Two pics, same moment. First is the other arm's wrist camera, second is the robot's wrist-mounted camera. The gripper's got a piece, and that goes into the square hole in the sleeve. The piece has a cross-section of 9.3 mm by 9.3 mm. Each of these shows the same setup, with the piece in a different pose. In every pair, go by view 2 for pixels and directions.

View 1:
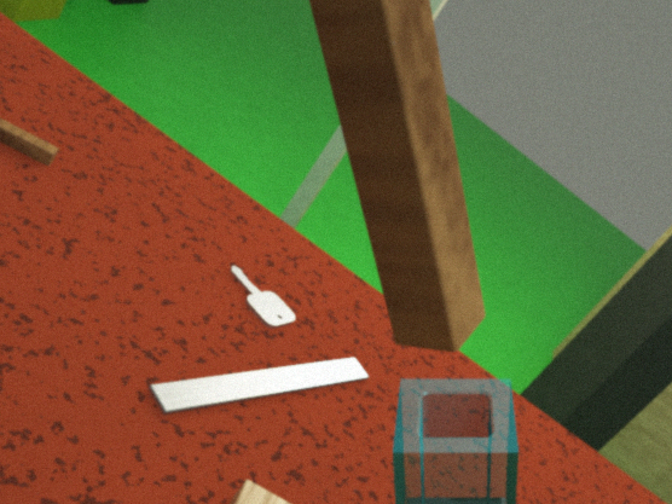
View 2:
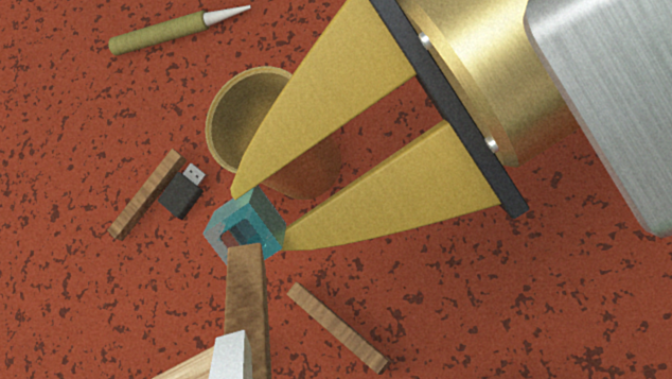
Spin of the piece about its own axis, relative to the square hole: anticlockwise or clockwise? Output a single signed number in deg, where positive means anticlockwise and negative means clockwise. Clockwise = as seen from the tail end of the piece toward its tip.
-27

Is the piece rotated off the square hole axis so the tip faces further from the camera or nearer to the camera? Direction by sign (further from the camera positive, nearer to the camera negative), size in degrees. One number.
-6
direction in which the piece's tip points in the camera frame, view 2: [0.00, -0.45, 0.89]

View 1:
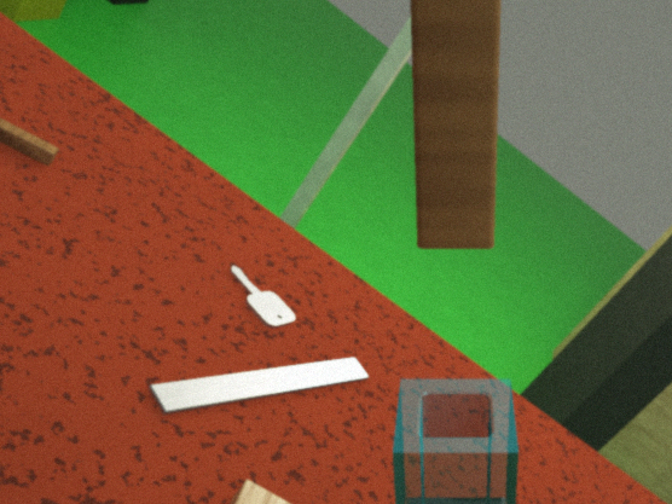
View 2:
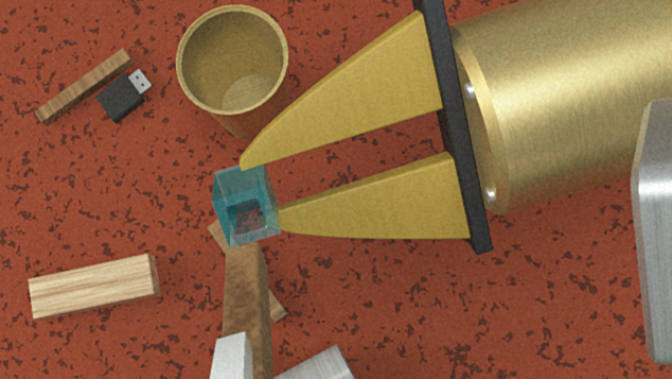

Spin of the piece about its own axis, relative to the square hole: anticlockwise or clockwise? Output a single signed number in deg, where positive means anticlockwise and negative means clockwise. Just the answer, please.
0

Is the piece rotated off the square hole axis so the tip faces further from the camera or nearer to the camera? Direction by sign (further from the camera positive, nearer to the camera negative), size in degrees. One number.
0

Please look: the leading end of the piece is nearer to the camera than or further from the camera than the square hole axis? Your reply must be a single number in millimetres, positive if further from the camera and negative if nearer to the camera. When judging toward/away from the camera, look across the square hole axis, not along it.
0.0
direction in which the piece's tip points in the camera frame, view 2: [0.00, -0.45, 0.89]

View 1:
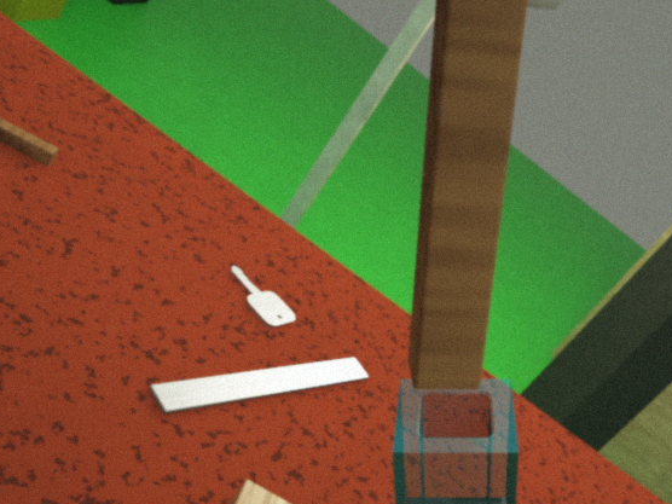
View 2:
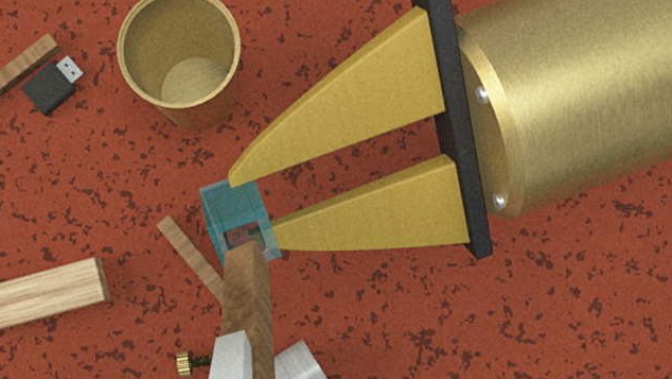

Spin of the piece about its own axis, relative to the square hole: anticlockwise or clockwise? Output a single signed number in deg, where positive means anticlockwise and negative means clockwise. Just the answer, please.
8

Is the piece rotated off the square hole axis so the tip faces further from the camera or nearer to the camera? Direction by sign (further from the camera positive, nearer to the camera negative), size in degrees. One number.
5

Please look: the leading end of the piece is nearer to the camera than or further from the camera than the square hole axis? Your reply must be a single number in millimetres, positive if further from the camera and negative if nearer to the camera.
1.9
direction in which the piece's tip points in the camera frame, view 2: [0.00, -0.45, 0.89]

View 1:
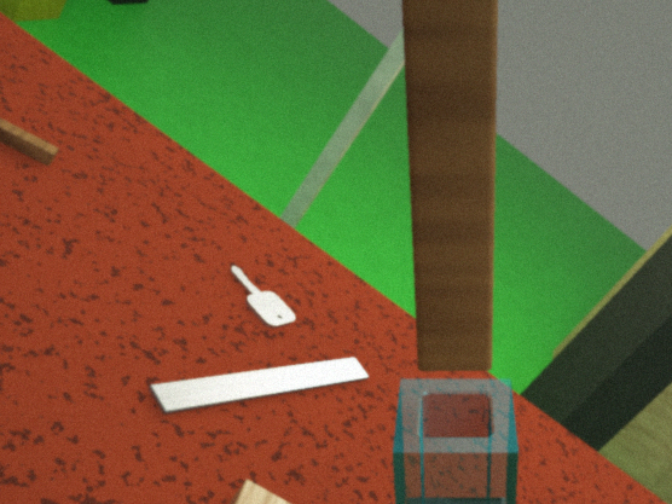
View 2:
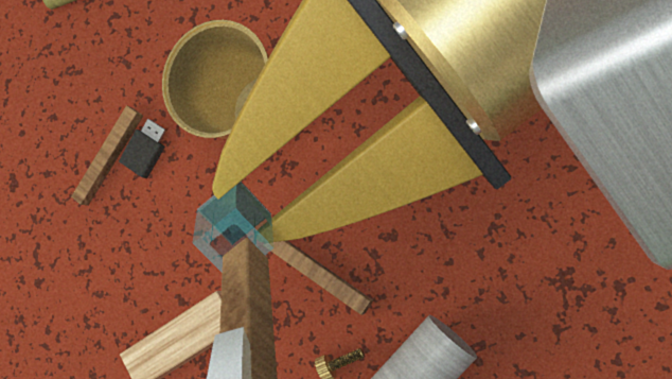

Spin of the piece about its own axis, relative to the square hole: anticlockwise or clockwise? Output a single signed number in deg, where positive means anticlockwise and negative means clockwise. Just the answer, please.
0

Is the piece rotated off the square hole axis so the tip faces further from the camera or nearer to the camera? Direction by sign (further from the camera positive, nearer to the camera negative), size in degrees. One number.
0

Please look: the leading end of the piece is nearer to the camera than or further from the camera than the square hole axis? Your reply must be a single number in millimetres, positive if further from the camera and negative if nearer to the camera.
-3.1
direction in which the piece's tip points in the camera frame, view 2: [-0.01, -0.45, 0.89]

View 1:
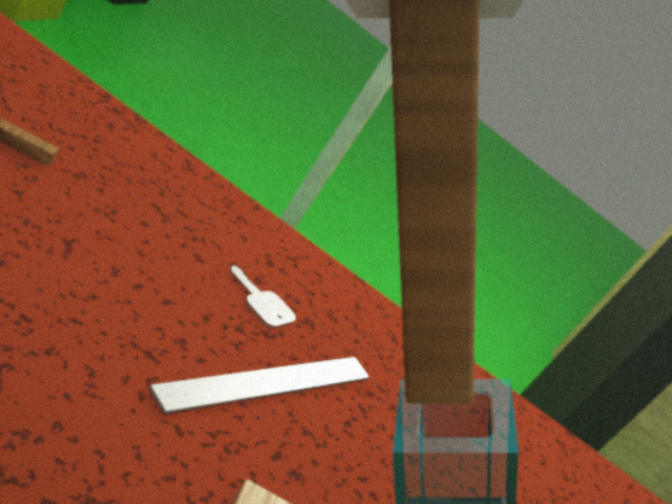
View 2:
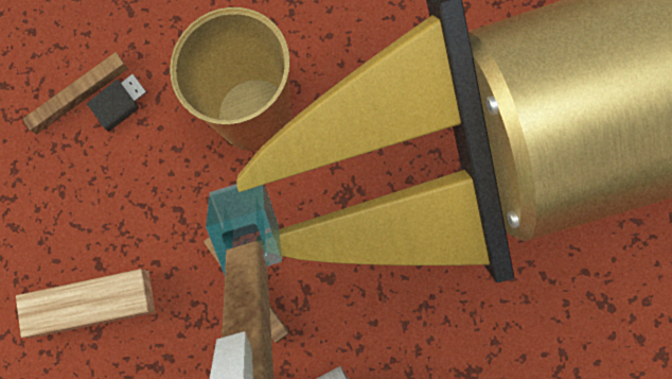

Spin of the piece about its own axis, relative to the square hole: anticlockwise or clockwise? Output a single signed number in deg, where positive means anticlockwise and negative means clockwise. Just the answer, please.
0

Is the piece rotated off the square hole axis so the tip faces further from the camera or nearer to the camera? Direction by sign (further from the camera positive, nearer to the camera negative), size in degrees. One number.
0

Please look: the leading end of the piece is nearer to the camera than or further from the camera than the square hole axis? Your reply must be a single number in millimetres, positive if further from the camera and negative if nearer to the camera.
2.1
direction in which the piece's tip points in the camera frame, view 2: [0.00, -0.45, 0.89]
